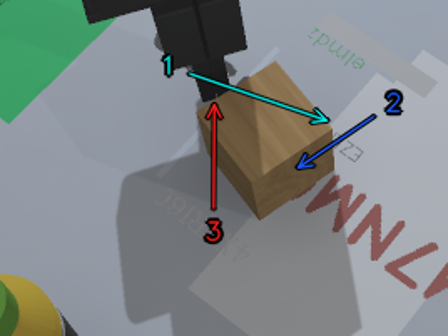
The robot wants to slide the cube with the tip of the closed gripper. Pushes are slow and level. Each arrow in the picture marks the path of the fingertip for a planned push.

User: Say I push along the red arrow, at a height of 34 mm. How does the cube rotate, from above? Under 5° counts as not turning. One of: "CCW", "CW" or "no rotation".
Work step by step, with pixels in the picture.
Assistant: The push goes from (213, 208) to (214, 104).
In the picture, it goes mostly up.
The center of mass is at (267, 141). Projected to the push's height, it's at (265, 130).
The push's line passes left of the center of mass.
Pushing up, left of the center of mass, turns it clockwise.
Answer: CW
